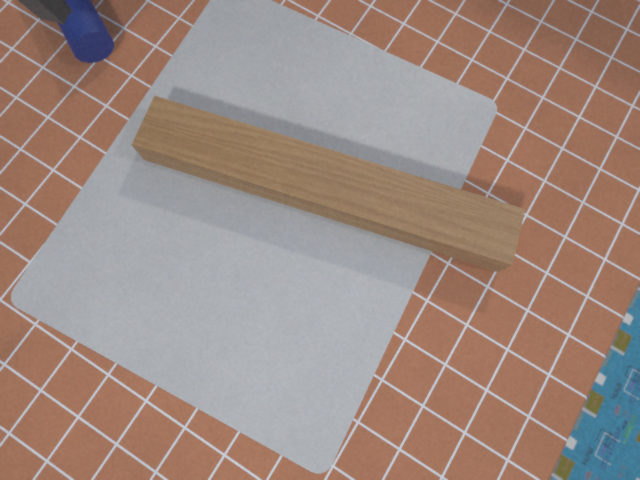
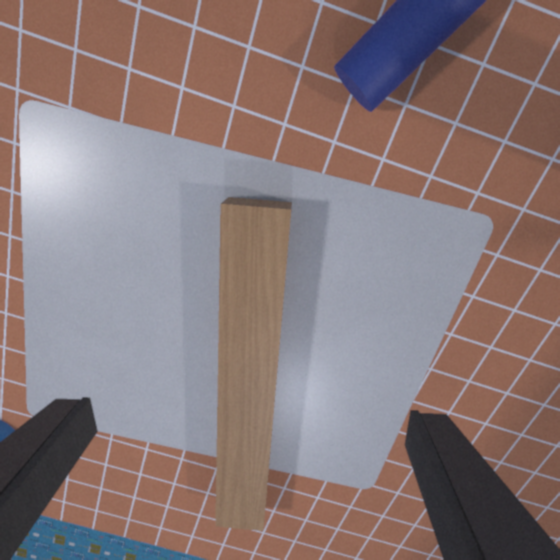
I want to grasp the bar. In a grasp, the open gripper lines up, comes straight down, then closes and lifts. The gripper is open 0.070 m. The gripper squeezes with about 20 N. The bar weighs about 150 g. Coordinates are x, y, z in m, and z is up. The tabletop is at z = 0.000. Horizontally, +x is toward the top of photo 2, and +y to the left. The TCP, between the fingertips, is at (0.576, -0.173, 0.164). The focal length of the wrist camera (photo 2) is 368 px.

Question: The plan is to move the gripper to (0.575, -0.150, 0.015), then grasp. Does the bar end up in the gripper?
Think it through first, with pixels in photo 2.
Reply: Open fingertips: (185, 242) and (300, 244)
Their height above the table: 0.015 m
Way in: clear.
The fingers overlap it by 0.009 m from their tips.
Width at the pads: 0.039 m
Once gripped, the pads press on it head-on.
Weight: about 150 g
Center of mass: (248, 387), 0.108 m horizontally from the middle of where it's gripped
The pads can hold that.
Answer: Yes
